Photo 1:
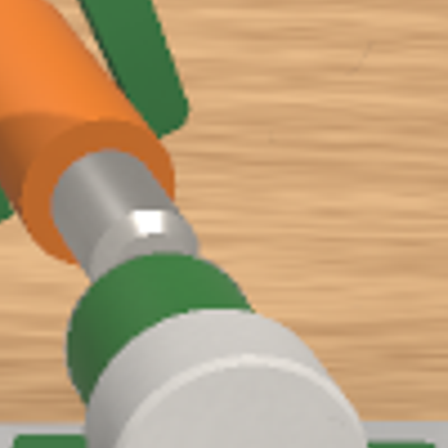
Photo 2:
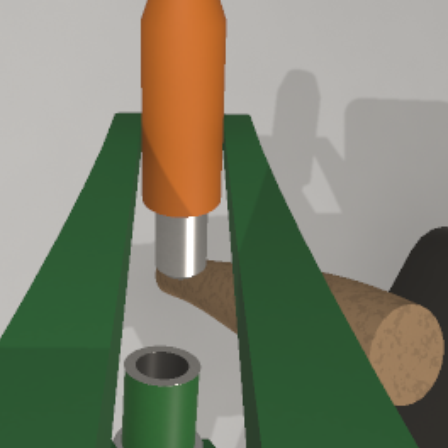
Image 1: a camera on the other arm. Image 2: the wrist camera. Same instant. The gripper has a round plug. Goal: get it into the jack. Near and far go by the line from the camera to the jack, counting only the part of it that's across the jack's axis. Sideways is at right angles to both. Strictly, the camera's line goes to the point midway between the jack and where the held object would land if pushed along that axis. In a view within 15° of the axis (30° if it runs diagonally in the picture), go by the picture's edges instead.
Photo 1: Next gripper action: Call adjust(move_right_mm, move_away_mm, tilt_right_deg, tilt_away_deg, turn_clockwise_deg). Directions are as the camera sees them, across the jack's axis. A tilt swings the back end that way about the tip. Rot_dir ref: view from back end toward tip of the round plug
adjust(-2.1, -1.9, 2, 10, 0)
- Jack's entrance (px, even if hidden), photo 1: (160, 343)
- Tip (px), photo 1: (151, 269)
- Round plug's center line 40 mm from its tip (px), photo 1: (18, 76)
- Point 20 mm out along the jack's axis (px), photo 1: (108, 252)
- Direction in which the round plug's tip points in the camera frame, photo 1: [0.33, 0.48, -0.81]
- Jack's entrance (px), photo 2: (162, 365)
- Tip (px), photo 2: (180, 269)
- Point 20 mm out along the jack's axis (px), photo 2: (168, 258)
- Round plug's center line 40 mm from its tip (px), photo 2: (183, 49)
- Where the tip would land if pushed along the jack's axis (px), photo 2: (175, 360)
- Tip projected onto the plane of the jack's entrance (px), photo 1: (200, 349)
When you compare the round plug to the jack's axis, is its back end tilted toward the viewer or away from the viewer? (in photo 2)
Toward
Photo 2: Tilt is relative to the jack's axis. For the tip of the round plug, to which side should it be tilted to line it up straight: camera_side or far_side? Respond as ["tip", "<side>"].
["tip", "camera_side"]
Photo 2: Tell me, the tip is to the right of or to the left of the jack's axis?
Right
